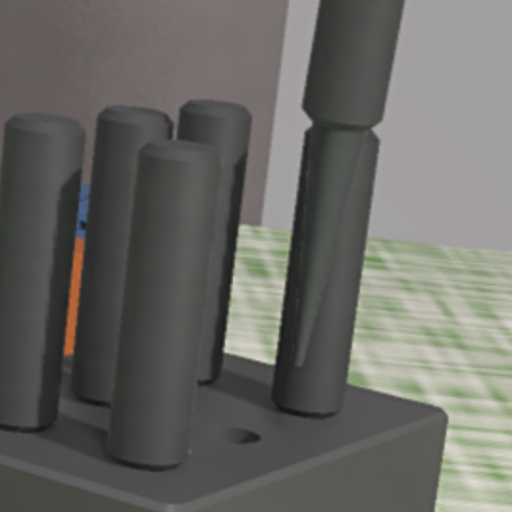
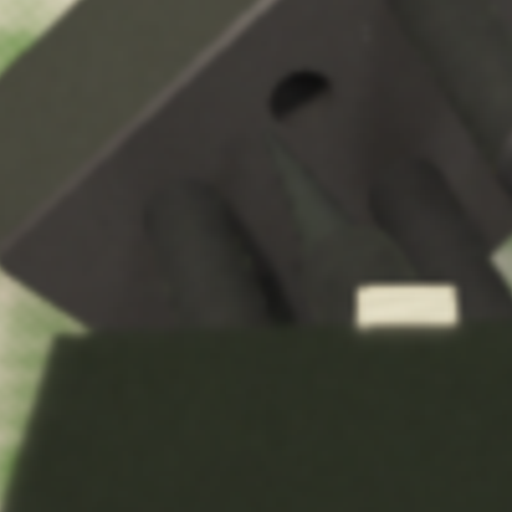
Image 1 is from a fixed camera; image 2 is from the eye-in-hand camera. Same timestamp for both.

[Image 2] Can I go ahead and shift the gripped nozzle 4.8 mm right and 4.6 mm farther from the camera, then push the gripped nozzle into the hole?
Not yet. Tilt the gripped nozzle's back end 3° left and 7° farther from the camera, pivoting on its tip. Then make that move, and guide it straight in.
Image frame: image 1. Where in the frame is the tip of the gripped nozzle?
(296, 364)
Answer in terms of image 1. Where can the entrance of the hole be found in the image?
(230, 434)
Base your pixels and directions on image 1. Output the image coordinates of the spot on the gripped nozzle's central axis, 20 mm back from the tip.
(326, 199)
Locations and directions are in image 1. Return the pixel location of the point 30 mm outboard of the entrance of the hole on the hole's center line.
(261, 181)
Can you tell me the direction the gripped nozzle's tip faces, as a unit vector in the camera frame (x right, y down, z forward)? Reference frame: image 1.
[-0.13, 0.91, 0.39]
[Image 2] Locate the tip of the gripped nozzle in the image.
(267, 133)
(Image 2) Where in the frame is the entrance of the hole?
(301, 99)
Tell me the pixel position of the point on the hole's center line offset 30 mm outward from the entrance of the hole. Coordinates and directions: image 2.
(384, 260)
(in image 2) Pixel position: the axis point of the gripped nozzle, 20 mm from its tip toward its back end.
(319, 220)
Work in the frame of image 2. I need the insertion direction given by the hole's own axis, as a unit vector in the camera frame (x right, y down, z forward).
[-0.31, -0.53, 0.79]
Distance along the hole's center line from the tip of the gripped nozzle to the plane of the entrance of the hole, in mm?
9.4 mm
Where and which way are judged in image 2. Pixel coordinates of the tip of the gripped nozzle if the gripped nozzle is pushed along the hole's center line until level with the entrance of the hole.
(245, 86)
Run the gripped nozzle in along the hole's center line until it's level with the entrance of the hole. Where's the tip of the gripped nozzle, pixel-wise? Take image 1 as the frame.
(286, 442)
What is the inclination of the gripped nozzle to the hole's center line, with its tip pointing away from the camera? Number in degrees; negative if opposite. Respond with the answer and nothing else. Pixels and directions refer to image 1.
7
